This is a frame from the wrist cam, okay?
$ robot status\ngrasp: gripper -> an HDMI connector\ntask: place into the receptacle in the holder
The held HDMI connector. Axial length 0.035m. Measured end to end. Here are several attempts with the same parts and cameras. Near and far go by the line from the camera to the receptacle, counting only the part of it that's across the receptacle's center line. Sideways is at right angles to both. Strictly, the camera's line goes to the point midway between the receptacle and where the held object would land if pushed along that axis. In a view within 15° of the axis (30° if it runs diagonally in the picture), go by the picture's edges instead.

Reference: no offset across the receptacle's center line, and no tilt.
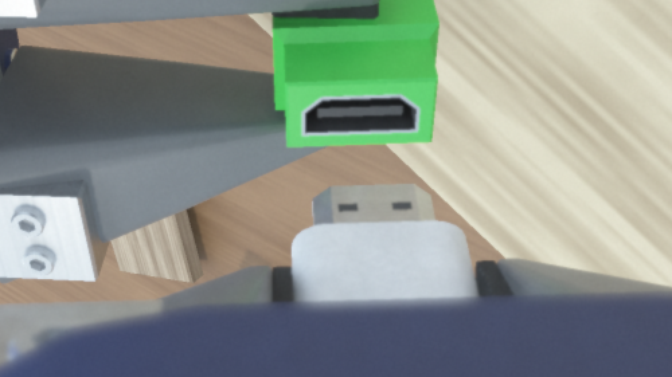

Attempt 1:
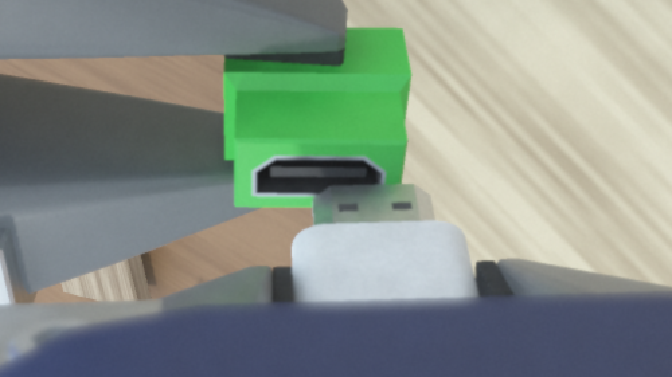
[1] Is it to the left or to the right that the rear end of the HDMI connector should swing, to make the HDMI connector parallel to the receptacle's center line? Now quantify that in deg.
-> 0 deg
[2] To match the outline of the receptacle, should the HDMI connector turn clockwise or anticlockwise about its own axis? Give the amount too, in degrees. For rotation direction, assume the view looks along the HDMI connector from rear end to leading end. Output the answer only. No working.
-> clockwise, 3 deg
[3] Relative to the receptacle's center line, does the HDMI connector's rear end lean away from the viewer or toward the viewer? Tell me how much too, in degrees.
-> toward, 1 deg

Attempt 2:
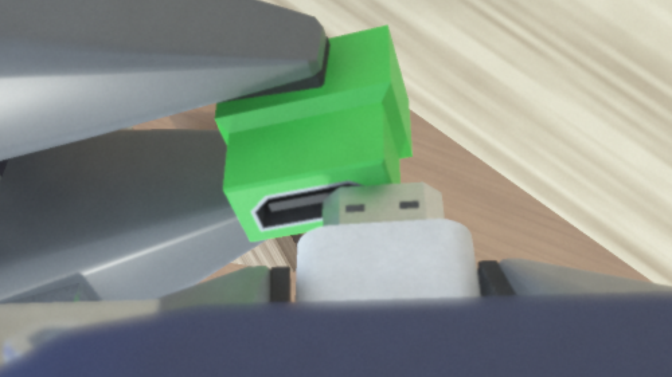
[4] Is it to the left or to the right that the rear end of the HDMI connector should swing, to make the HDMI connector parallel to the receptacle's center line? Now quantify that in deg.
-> 0 deg
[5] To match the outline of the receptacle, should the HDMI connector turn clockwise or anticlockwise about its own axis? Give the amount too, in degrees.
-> anticlockwise, 10 deg
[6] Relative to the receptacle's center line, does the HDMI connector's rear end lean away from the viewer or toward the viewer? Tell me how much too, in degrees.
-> toward, 8 deg

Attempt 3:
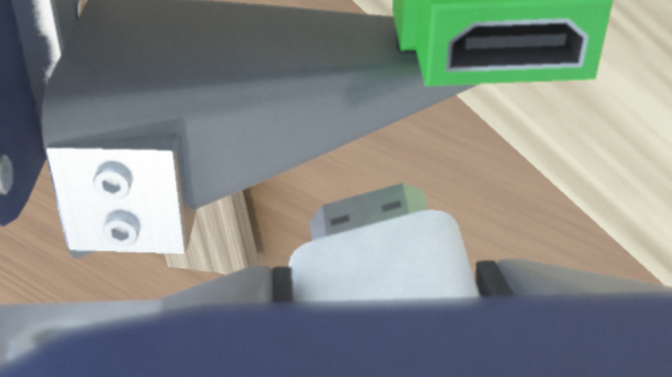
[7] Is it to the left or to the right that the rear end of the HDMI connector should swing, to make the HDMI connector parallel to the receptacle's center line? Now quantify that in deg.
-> left, 2 deg
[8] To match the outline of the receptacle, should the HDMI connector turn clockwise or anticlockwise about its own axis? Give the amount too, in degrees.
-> clockwise, 16 deg
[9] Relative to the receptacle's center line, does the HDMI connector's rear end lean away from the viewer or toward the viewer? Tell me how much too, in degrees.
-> toward, 3 deg

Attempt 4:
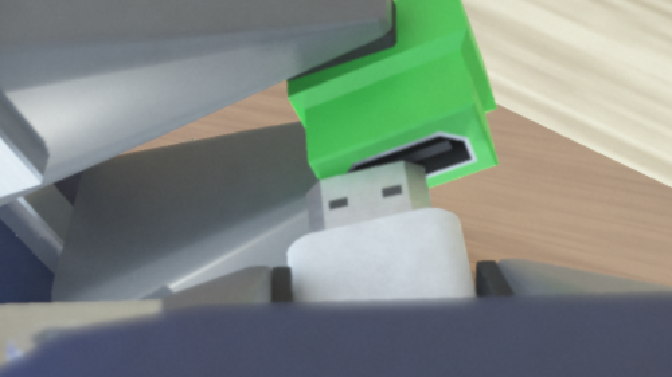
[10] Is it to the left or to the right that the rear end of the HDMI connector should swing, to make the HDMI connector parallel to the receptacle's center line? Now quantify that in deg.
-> 0 deg
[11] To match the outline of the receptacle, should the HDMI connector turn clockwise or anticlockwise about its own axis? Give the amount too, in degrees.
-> anticlockwise, 9 deg
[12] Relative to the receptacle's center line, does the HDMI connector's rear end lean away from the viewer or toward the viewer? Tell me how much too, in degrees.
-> away, 6 deg

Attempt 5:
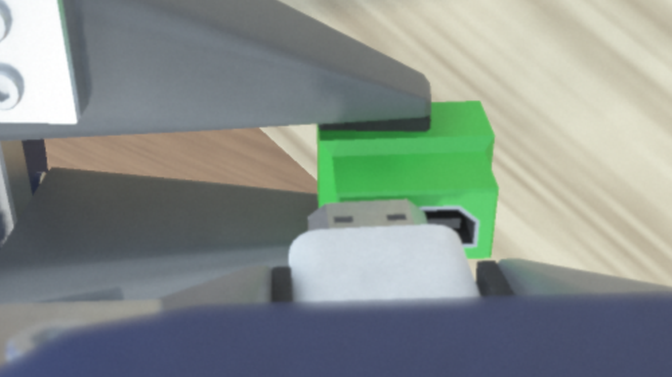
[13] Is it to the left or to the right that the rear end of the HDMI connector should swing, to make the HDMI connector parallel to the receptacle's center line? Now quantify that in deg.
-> left, 2 deg
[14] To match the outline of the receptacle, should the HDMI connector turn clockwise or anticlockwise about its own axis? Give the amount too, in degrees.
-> 0 deg

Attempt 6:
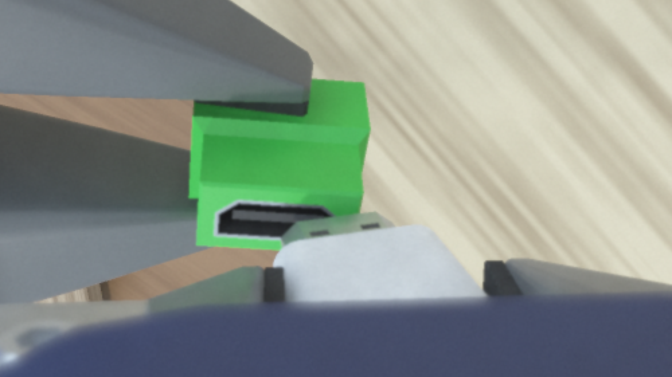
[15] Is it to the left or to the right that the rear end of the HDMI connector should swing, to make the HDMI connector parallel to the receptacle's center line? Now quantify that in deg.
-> left, 11 deg
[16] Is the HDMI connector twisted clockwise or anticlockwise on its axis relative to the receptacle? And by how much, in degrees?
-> anticlockwise, 7 deg
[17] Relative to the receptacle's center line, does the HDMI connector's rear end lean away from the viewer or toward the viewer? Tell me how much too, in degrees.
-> toward, 16 deg

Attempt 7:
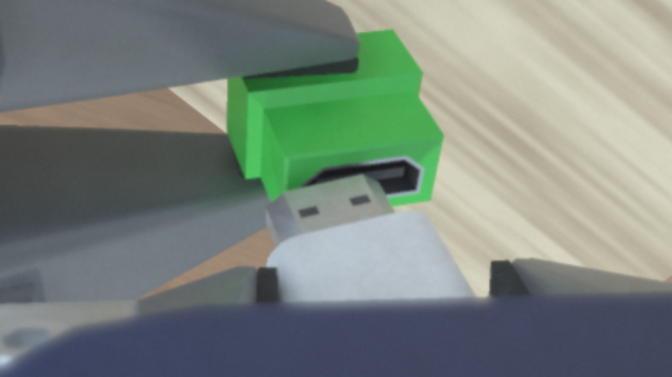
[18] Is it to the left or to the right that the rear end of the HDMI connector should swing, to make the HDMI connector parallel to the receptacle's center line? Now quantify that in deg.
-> 0 deg
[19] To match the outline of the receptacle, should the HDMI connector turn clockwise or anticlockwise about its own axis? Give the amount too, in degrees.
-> clockwise, 4 deg
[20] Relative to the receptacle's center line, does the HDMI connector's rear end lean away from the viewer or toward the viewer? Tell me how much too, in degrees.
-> away, 3 deg
